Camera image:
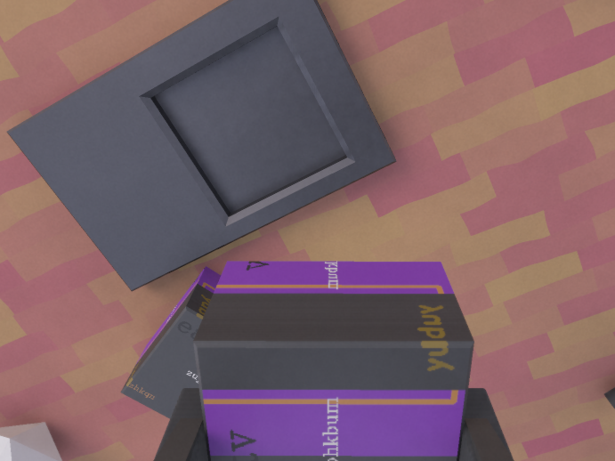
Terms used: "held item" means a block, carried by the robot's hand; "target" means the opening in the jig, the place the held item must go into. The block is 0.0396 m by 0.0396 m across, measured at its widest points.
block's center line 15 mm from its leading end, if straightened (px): [333, 402]
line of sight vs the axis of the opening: 16.2°
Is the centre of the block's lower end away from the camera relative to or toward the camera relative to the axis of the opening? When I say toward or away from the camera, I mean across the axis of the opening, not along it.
away
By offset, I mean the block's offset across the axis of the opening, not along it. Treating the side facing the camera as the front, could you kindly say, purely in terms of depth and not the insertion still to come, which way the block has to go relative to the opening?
Toward the front
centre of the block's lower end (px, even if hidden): [333, 347]
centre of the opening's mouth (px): [250, 129]
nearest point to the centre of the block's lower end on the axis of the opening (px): [199, 203]
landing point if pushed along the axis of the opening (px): [333, 229]
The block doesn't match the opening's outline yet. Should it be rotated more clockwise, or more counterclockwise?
It should be rotated more counterclockwise.
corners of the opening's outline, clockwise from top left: [148, 99], [276, 26], [347, 159], [227, 219]
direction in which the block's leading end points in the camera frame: [0.00, -0.37, 0.93]
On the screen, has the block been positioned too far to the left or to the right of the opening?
It has been positioned too far to the right.
